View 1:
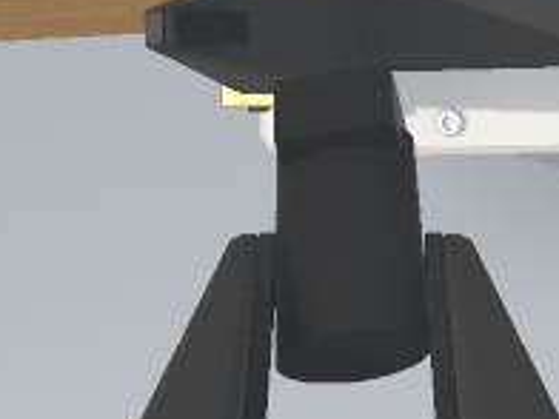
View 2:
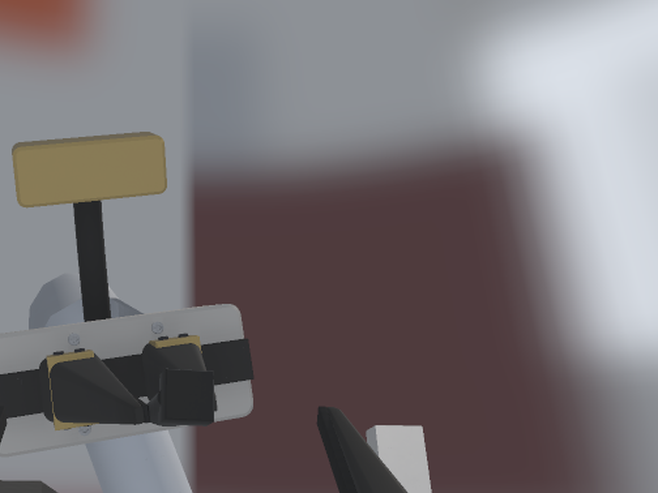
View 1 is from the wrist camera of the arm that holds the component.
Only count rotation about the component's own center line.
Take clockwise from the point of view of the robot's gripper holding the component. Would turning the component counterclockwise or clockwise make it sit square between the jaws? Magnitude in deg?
11.2° clockwise
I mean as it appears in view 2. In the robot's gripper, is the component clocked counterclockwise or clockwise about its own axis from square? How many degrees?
11.2° clockwise
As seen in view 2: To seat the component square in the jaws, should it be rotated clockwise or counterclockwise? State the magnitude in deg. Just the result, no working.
11.2° counterclockwise
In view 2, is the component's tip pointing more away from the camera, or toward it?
toward
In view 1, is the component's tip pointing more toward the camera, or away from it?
away
